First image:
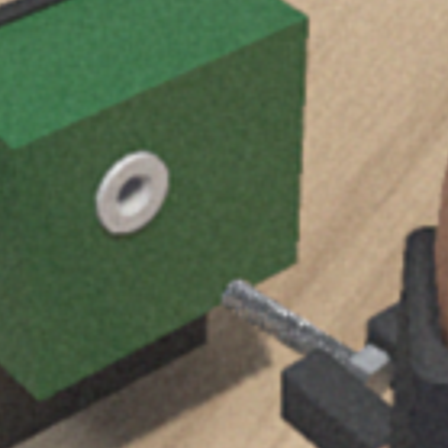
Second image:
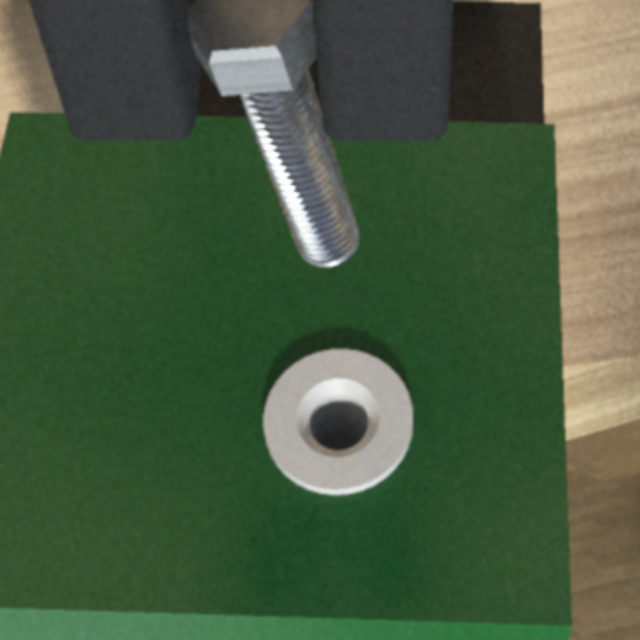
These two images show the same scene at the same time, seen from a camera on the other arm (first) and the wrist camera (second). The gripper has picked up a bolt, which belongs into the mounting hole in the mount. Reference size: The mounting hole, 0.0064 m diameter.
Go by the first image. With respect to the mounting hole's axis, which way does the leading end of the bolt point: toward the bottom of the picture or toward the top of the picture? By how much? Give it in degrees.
Down, 6°

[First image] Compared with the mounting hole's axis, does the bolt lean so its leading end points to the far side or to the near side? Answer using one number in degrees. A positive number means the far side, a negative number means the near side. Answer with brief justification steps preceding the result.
If it were straight, the bolt would be seen about 54° from end-on
It's seen about 59° from end-on
Its rear end leans 59 - 54 = 5° to the far side, so its leading end points to the near side
Answer: -5

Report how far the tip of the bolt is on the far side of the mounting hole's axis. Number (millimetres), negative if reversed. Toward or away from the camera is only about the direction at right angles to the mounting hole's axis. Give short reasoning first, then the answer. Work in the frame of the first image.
The first image: leading end at [233, 293], mounting hole at [134, 194]
The second image: leading end at [328, 240], mounting hole at [338, 417]
Let g be the gap along the axis, d the offset away from the first image's camera, and s the offset downward in the first image
s ≈ 2.8 mm
In the first image it looks 24.7 mm out along the axis: 0.76 g + 0.64 d = 24.7
In the second image it looks 0.9 mm across the axis (right is positive): -0.47 d + 0.88 s = 0.9
Solving: g = 29.7 mm, d = 3.3 mm
Answer: +3.3

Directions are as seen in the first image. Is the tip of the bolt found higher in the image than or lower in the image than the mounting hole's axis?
Lower
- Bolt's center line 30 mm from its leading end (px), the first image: [359, 372]
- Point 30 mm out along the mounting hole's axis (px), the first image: [236, 275]
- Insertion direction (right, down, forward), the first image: [-0.65, -0.58, 0.50]
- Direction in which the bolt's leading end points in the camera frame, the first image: [-0.74, -0.51, 0.44]
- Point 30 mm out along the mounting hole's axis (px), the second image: [323, 280]
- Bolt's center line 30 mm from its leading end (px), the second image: [260, 41]
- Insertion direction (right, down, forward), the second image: [0.01, 0.61, 0.79]
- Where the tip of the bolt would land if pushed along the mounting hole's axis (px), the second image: [342, 378]
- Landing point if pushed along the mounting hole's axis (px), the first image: [134, 214]
